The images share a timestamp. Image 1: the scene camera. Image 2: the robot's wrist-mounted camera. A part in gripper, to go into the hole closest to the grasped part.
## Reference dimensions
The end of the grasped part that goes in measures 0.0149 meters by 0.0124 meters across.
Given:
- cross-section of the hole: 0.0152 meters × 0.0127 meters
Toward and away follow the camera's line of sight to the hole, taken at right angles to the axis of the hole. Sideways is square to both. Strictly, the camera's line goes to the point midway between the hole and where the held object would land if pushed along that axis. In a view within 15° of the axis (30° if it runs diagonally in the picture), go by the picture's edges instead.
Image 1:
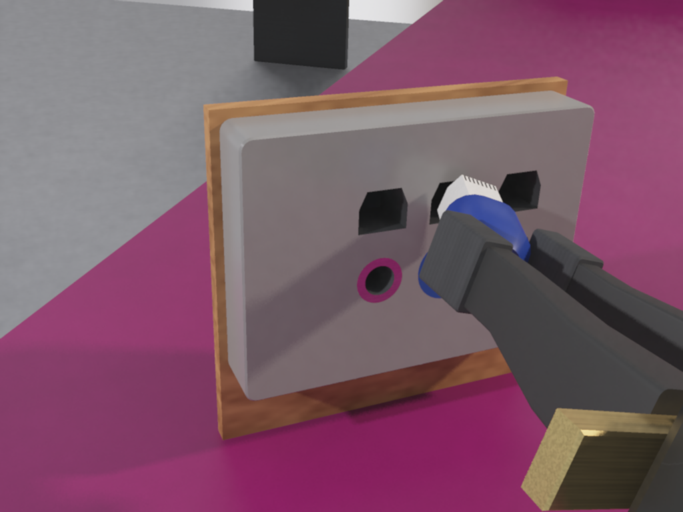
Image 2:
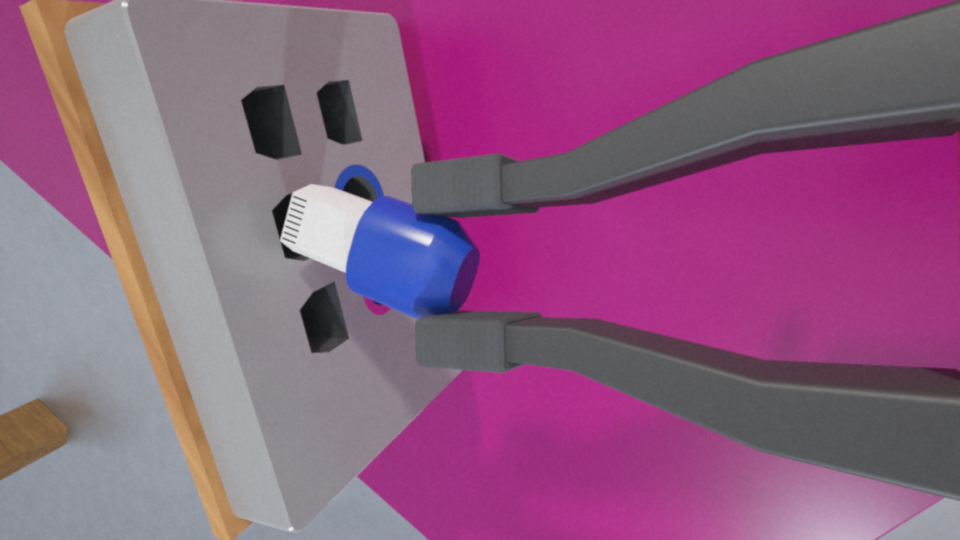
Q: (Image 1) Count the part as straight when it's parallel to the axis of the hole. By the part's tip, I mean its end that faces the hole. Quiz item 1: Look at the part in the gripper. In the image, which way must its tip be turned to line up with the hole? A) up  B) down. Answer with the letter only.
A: B

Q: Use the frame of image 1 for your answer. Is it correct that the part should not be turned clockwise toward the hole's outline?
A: Yes

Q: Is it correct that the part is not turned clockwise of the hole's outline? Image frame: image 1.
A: No

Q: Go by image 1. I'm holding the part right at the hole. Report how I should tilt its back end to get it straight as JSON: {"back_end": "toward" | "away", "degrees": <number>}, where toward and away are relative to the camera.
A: {"back_end": "away", "degrees": 18}

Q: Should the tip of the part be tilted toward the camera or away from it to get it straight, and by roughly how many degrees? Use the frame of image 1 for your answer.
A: Toward the camera, 18°

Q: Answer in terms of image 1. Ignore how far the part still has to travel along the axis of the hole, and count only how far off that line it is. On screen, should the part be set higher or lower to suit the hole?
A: lower

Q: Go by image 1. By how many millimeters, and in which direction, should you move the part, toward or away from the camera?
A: 1 mm toward the camera

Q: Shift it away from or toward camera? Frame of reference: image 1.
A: Toward
